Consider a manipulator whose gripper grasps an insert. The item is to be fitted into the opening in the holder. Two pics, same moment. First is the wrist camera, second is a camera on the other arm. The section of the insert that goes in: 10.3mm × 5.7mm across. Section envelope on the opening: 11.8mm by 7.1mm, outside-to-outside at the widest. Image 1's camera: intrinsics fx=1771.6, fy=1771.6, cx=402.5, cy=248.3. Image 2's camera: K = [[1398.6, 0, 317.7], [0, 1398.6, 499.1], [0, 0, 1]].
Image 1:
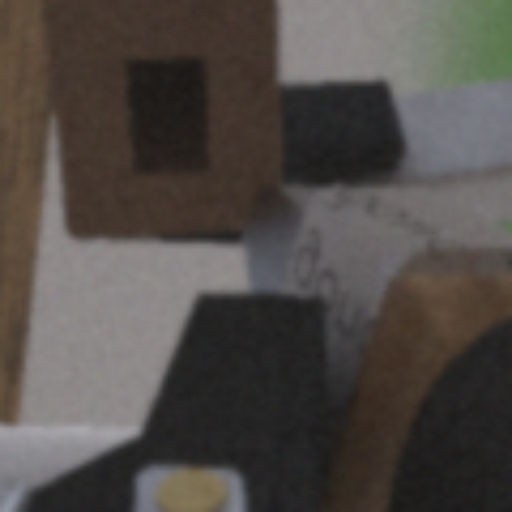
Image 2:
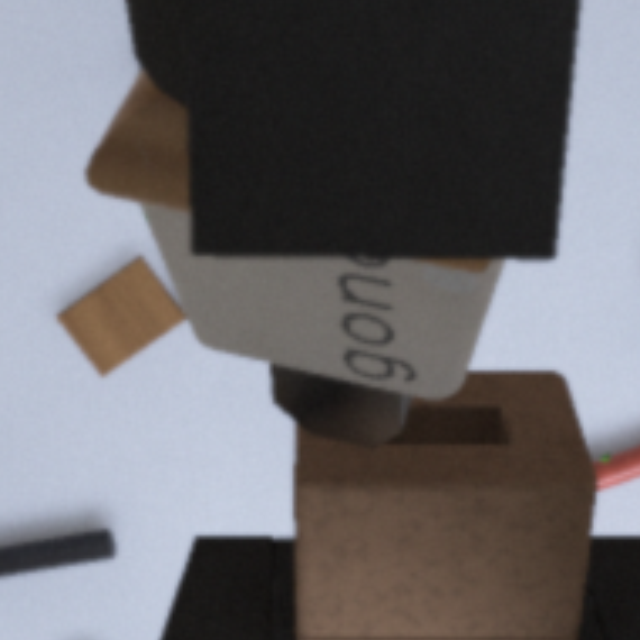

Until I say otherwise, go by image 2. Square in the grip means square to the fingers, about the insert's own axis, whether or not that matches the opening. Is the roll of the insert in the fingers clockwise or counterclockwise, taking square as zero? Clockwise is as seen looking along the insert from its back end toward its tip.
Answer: Clockwise
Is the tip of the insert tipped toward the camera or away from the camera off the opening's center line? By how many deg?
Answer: Away, 23°
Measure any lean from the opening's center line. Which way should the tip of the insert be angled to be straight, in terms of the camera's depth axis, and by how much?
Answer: Toward the camera, 23°
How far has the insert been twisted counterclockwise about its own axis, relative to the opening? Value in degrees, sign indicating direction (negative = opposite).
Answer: -18
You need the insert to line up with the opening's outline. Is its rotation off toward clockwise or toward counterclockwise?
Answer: It's off toward clockwise.
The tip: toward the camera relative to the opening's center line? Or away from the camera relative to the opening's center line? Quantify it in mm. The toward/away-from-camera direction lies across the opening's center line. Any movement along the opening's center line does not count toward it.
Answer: Toward, 8.6 mm
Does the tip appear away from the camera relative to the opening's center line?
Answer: No
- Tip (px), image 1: (263, 212)
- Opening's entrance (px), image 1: (169, 118)
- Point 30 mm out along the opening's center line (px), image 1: (190, 295)
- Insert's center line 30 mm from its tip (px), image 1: (442, 381)
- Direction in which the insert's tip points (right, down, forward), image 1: [-0.54, -0.47, 0.70]
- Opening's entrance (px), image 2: (438, 422)
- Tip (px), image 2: (347, 428)
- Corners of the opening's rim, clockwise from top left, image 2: (370, 403), (501, 403), (510, 443), (372, 443)
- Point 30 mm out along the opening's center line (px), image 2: (456, 80)
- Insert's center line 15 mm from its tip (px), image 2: (345, 303)
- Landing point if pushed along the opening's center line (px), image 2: (346, 471)
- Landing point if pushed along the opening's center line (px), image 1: (259, 191)
